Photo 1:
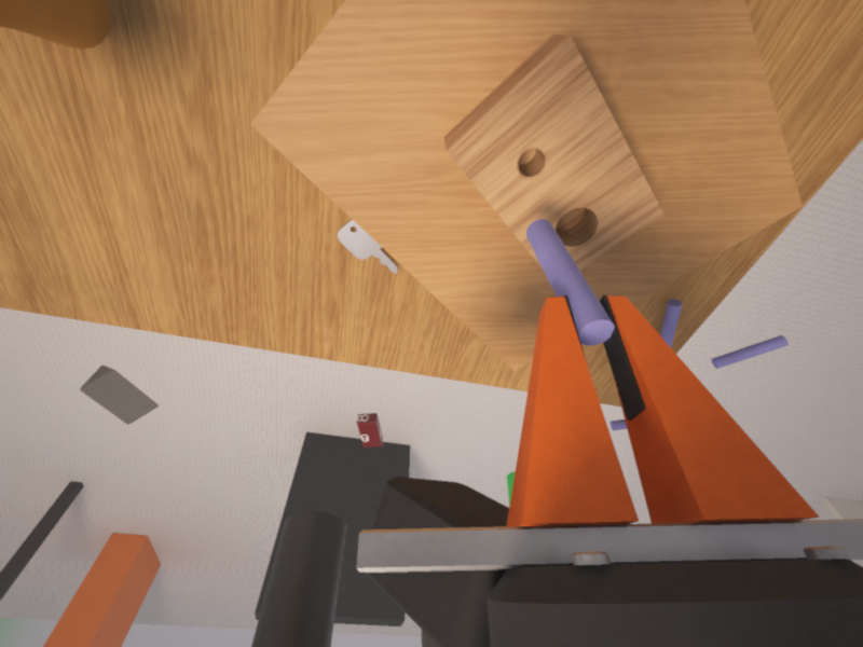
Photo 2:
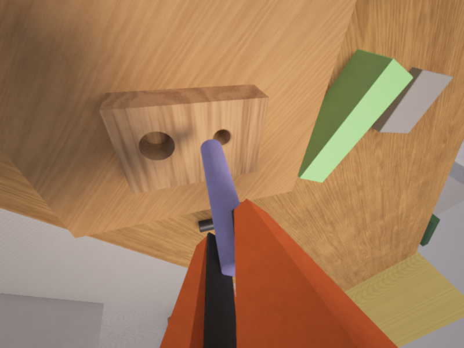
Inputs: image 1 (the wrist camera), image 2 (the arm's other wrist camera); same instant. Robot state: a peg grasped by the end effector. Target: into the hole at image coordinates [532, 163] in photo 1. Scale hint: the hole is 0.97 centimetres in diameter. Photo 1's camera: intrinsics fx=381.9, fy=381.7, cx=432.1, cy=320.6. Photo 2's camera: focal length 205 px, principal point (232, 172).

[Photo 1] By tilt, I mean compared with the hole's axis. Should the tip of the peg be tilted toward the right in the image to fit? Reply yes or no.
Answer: yes
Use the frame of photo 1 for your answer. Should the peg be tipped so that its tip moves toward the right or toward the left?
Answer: Its tip should move toward the right.
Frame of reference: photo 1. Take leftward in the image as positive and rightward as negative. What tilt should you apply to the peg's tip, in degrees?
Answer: -3°
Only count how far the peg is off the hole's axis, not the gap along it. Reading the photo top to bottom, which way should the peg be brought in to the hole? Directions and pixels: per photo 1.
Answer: Toward the top
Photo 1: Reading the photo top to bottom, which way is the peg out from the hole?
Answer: Toward the bottom
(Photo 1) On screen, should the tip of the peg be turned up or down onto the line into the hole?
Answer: down
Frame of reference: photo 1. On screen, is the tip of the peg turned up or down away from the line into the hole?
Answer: up
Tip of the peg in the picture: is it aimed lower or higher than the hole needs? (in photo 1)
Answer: higher
